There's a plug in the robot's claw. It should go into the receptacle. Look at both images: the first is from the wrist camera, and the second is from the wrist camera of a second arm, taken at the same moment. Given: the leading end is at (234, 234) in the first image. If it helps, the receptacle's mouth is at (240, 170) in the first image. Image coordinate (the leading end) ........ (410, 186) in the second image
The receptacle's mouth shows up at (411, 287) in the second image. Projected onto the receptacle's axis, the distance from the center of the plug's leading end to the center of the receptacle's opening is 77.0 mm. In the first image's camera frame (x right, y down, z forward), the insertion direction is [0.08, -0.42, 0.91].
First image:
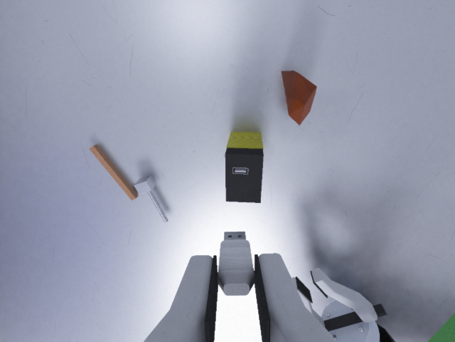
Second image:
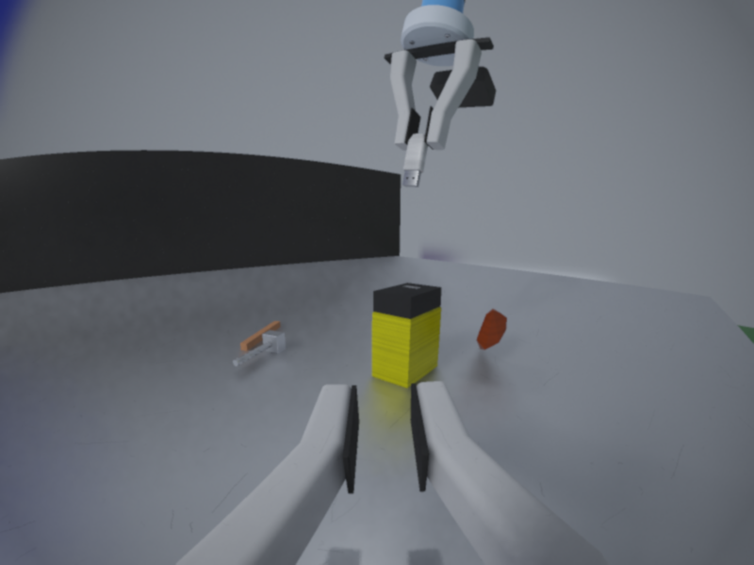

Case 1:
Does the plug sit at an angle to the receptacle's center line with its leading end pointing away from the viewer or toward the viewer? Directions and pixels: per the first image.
Away
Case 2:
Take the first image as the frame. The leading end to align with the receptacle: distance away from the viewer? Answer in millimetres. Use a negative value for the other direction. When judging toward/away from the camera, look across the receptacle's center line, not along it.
-4.3
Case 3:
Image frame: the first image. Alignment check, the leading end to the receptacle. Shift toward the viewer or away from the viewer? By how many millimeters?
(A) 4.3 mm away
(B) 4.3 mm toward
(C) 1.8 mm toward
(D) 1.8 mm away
B
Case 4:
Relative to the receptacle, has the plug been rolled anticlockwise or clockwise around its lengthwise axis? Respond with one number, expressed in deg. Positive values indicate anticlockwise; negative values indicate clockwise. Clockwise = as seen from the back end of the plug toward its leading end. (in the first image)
2
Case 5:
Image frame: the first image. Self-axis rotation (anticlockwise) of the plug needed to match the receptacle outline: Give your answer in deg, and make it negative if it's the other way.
-2
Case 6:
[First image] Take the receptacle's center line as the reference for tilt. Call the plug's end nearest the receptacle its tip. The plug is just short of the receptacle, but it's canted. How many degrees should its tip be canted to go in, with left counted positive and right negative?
-4°
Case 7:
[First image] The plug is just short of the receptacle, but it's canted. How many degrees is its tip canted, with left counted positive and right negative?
+4°
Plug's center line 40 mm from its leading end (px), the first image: (236, 285)
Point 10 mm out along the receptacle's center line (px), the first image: (240, 175)
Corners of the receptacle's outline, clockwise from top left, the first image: (233, 167), (247, 168), (247, 173), (233, 173)
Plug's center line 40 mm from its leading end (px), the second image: (419, 138)
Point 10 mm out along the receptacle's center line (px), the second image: (411, 274)
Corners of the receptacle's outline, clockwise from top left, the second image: (402, 286), (406, 285), (420, 287), (416, 288)
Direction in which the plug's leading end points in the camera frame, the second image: [-0.19, 0.98, 0.04]
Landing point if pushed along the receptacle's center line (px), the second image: (408, 287)
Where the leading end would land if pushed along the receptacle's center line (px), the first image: (240, 175)
